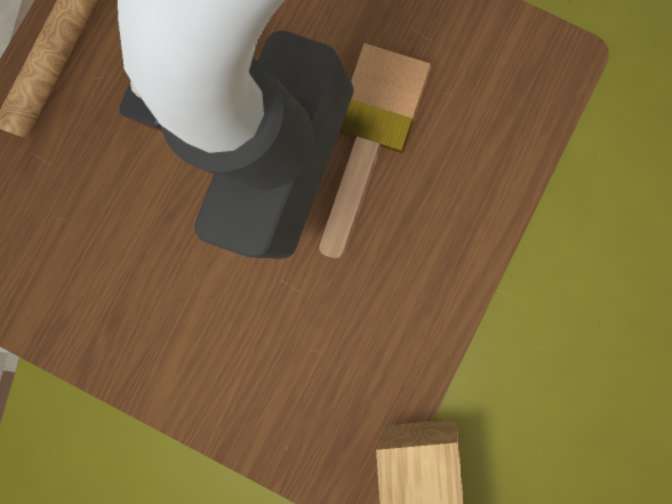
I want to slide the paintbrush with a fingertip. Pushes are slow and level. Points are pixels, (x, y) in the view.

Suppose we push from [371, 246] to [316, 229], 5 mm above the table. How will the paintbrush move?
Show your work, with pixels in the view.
In the view, it goes mostly left.
The center of mass is at [371, 133].
The push's line passes below the center of mass.
Pushing left, below the center of mass, turns it clockwise.
Answer: It slides, and turns clockwise by about 15° (seen from above).
